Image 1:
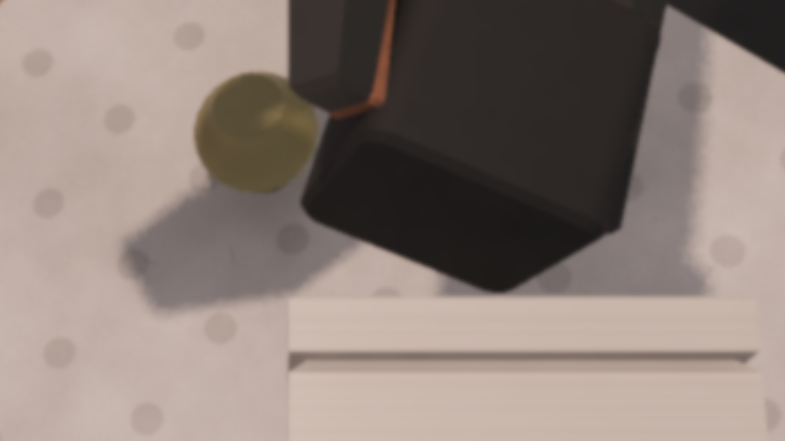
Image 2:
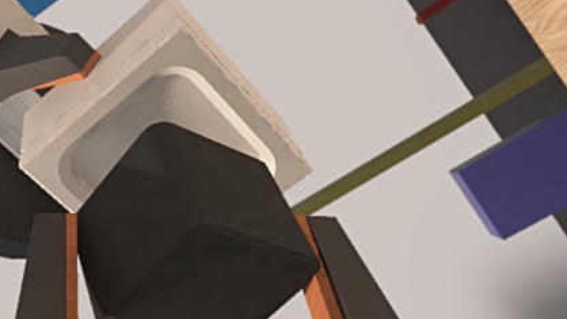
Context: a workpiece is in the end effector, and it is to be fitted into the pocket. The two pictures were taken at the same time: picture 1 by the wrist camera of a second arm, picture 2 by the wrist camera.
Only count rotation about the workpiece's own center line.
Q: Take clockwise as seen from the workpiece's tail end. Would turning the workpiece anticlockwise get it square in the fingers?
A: Yes
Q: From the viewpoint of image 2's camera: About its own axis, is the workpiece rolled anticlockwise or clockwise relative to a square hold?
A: Clockwise
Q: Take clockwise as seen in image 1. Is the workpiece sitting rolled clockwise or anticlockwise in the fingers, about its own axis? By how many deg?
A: Anticlockwise, 32.0°
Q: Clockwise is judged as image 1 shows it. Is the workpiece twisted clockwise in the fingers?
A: No
